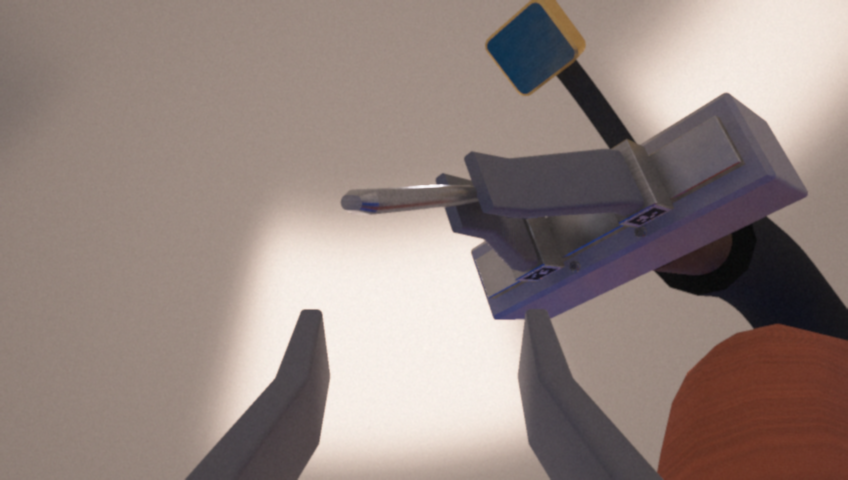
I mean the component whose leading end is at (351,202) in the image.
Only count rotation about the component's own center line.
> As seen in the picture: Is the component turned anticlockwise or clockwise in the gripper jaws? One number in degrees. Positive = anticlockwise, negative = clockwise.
-31
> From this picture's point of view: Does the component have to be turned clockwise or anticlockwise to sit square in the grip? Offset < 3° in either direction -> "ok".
Anticlockwise
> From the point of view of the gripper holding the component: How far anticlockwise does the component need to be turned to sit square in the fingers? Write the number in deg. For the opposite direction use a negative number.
-31
